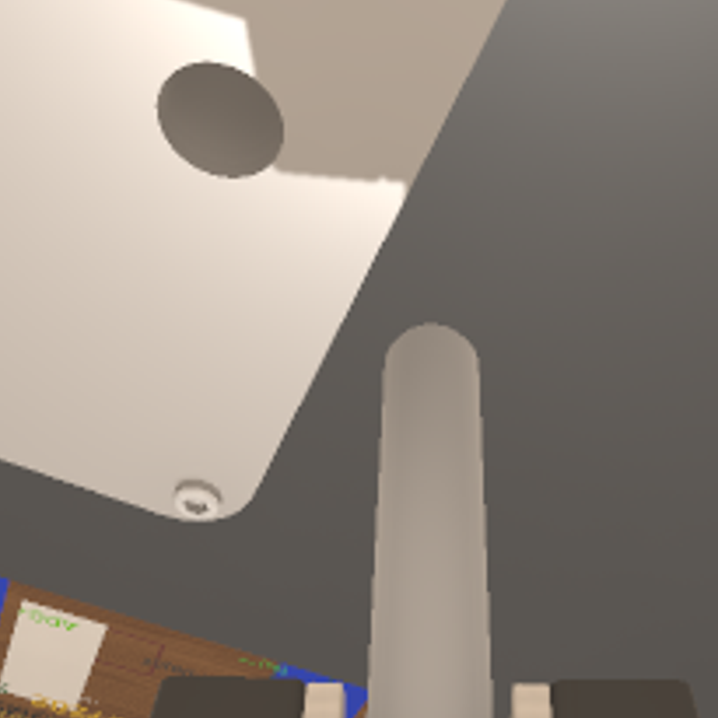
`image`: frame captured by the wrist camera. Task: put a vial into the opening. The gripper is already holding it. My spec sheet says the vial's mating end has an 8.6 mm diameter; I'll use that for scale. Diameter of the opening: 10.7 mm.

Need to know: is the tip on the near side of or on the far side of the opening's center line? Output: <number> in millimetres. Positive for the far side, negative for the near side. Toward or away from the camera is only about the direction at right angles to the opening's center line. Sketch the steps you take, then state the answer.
Tip at [431, 362], opening at [220, 122]
Gap along the axis ≈ 7.9 mm
Pushed straight in, it lands at [439, 304]
Its miss has a component of 118.8 px to the far side
Scale that way ≈ 9.26 px/mm
Offset = 118.8 / 9.26 = 12.8 mm
So: 12.8
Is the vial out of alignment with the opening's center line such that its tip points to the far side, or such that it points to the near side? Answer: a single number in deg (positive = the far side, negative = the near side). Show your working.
Tip at [431, 362]
30 mm back along its center line: [430, 574]
If it were straight, that would be at [397, 623]
The difference has a component of 48.9 px to the near side
At about 7.93 px/mm, that's 48.9 / 7.93 = 6.2 mm
Its rear end leans asin(6.2 / 30) = 12° that way, so its tip points to the far side
So: 12
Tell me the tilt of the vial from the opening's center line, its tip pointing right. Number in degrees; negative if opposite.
-2
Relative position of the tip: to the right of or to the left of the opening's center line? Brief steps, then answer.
Tip at [431, 362], opening at [220, 122]
Gap along the axis ≈ 7.9 mm
Pushed straight in, it lands at [439, 304]
Its miss has a component of 250.1 px right
Scale that way ≈ 11.39 px/mm
Offset = 250.1 / 11.39 = 22.0 mm
So: right
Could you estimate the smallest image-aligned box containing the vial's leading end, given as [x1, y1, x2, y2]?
[389, 324, 473, 398]
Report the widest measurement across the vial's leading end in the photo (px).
84 px
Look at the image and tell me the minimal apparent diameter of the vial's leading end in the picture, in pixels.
73 px
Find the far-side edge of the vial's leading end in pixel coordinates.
[422, 397]
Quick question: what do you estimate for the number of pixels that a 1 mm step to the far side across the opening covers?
10.4
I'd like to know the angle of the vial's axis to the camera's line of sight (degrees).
31°
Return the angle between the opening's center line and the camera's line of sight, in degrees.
36°
